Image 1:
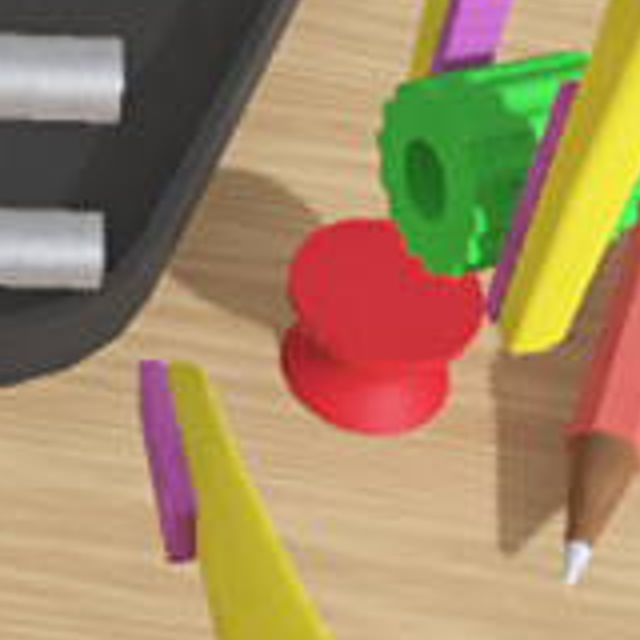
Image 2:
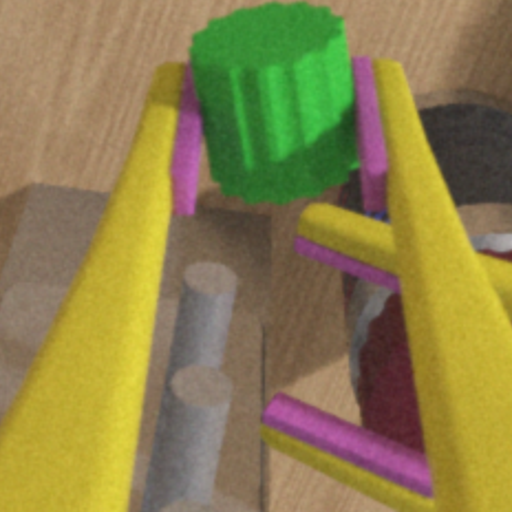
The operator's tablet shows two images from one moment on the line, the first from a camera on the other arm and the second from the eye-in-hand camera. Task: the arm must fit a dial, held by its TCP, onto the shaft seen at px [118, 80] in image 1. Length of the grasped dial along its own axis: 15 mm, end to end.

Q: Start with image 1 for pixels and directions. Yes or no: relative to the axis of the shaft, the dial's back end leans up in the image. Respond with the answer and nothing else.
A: Yes

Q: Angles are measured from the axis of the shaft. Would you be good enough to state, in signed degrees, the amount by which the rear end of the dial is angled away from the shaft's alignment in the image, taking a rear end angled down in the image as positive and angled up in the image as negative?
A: -12°
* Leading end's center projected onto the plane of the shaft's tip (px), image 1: x=114, y=169
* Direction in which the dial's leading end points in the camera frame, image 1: [-0.94, 0.18, -0.29]

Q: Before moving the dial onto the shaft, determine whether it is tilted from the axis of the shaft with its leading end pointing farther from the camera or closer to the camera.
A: Closer

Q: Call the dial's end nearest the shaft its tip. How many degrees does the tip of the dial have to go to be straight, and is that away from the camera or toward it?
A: 13°, away from the camera
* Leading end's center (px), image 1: x=424, y=180
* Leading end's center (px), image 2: x=286, y=162
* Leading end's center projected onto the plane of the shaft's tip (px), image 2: x=246, y=358
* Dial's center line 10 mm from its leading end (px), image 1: x=532, y=156
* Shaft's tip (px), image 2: x=202, y=385
